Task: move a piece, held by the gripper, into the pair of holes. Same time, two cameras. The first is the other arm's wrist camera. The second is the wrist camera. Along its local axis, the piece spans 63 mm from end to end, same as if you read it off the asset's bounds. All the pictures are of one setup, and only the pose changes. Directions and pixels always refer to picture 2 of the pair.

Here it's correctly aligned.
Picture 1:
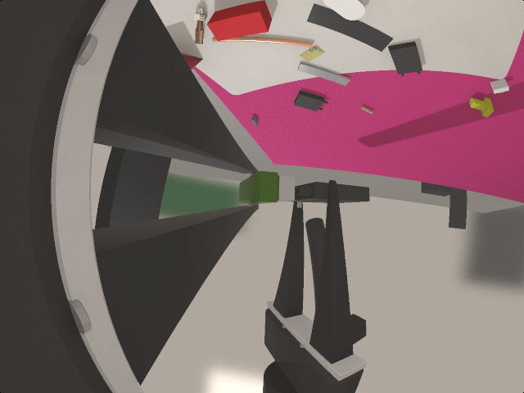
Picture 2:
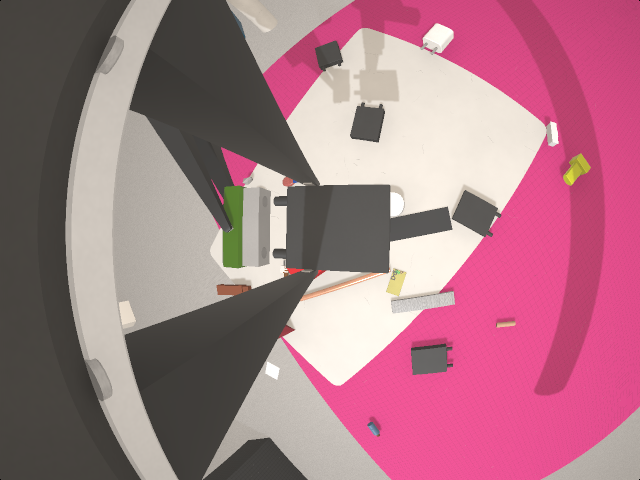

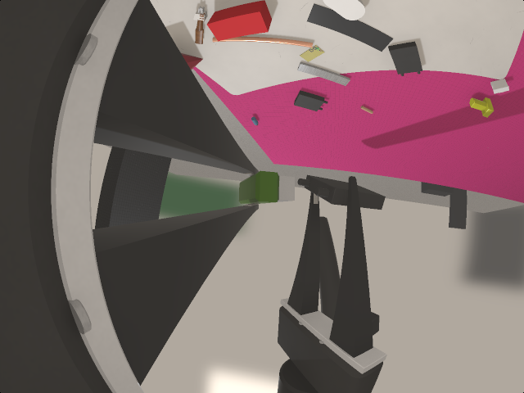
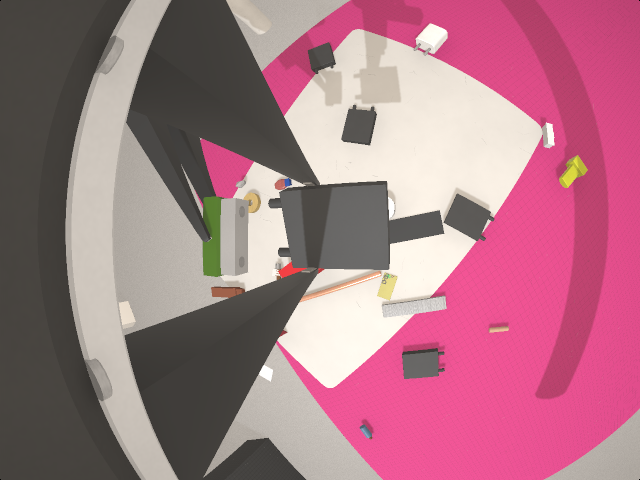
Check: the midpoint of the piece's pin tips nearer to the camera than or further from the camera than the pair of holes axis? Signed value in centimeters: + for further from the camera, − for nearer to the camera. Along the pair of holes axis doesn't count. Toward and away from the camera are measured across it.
0.46
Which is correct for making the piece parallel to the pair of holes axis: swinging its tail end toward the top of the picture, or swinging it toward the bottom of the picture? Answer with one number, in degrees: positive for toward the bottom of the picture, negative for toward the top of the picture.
2
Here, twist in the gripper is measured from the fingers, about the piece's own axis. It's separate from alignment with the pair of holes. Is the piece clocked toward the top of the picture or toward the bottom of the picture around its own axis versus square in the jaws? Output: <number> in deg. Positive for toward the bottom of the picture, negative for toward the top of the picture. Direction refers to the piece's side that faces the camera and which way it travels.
21
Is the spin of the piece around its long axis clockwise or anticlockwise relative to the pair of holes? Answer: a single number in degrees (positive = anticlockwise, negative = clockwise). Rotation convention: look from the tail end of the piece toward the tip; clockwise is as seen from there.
21
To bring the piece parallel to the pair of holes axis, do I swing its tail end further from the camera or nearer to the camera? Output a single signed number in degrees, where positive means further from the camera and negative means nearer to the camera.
4
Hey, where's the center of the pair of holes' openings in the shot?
(241, 236)
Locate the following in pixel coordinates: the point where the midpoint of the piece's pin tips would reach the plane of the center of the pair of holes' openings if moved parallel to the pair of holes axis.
(245, 228)

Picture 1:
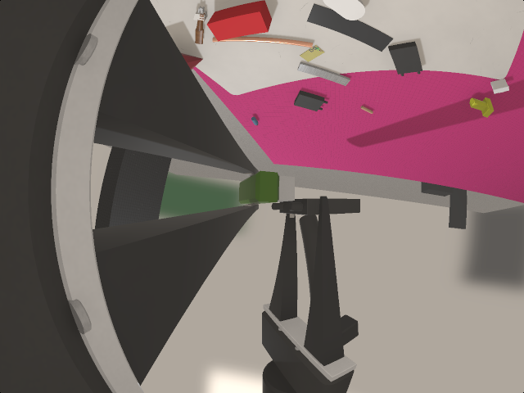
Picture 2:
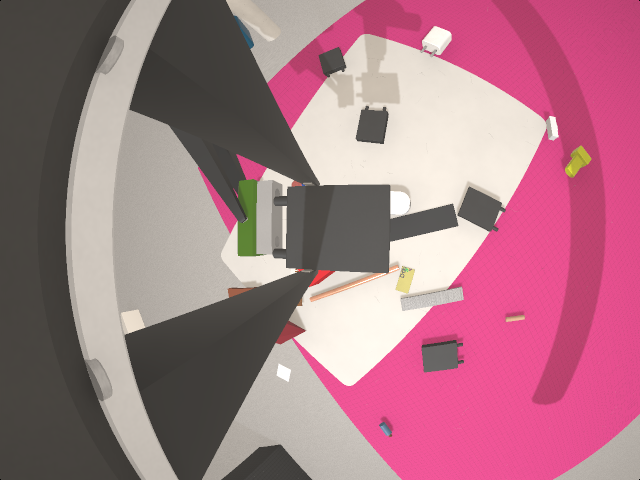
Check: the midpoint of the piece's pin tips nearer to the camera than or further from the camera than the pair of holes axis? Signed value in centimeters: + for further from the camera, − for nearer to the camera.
-1.10
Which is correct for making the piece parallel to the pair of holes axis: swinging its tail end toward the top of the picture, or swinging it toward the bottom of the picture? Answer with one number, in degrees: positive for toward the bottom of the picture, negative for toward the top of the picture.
-2
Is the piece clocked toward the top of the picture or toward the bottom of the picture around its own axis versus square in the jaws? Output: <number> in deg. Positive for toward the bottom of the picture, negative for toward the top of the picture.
0
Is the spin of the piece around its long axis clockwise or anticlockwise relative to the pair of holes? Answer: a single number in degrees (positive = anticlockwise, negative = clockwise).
2
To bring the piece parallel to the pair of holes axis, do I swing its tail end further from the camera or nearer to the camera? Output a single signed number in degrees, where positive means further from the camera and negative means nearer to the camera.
-2
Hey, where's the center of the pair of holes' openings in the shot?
(277, 217)
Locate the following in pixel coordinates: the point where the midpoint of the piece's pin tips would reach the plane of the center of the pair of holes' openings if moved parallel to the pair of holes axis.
(269, 227)

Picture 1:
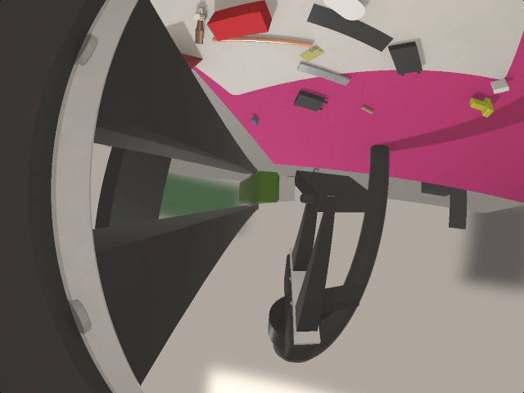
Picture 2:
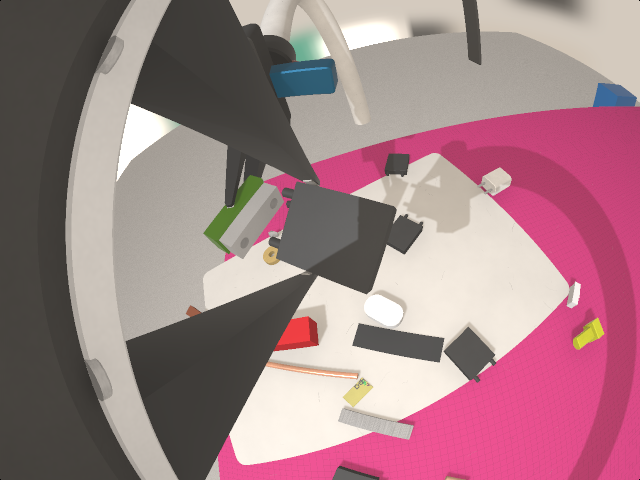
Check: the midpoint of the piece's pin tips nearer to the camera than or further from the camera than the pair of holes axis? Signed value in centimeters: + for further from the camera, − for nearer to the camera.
0.53
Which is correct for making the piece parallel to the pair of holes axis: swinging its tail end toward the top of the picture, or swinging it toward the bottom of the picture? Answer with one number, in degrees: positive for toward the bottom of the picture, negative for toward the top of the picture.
3
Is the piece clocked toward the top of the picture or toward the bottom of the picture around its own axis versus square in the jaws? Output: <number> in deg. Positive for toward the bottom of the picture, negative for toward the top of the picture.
-1
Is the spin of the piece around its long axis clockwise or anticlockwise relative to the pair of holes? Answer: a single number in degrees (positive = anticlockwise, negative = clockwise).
32
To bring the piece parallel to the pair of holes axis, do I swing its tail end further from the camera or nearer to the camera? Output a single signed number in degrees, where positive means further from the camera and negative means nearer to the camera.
-1
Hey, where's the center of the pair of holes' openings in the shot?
(259, 222)
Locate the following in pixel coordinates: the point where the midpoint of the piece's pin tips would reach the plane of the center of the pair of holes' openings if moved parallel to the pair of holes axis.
(269, 213)

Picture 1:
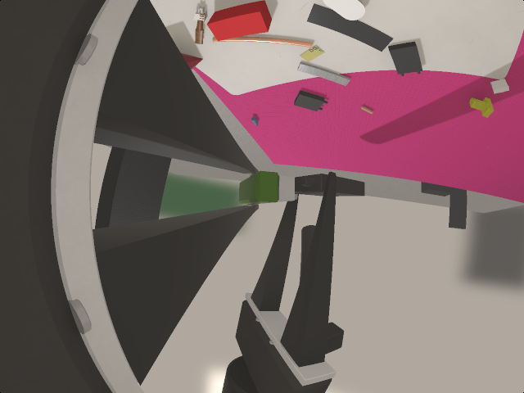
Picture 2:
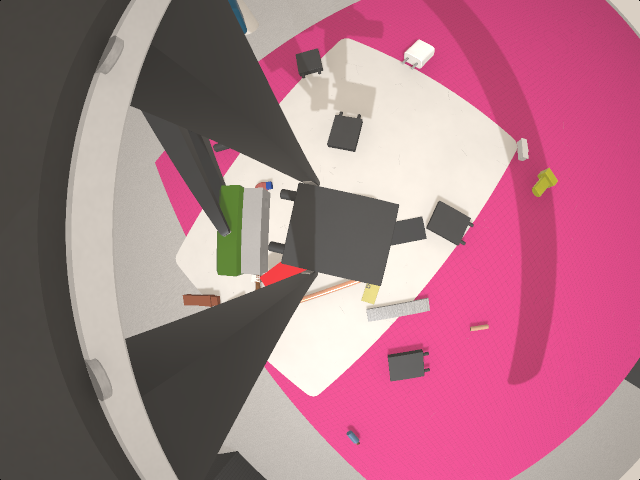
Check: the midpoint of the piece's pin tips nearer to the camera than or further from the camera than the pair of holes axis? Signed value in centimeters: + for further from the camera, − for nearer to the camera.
0.62
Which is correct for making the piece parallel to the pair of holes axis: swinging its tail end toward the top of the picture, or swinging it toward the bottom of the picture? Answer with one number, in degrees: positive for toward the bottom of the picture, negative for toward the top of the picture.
-11
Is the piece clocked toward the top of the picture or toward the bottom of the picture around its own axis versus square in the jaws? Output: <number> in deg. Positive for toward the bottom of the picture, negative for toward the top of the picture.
-1
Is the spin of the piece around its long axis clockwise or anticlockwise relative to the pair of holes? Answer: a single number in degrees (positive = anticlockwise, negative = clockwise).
2
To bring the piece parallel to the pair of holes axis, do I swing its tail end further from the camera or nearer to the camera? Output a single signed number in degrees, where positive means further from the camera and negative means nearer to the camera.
1
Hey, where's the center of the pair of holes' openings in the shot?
(264, 231)
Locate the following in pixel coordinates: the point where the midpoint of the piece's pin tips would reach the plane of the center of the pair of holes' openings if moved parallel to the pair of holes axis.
(268, 219)
